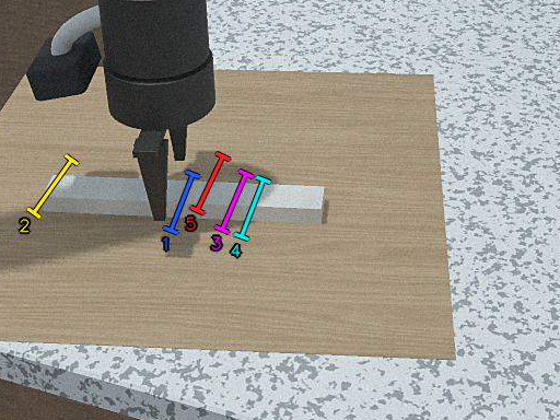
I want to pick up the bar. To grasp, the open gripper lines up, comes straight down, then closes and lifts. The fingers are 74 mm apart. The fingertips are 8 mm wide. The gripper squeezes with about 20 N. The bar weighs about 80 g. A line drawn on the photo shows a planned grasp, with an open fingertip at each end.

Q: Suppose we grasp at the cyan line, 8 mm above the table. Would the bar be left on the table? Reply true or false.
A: false
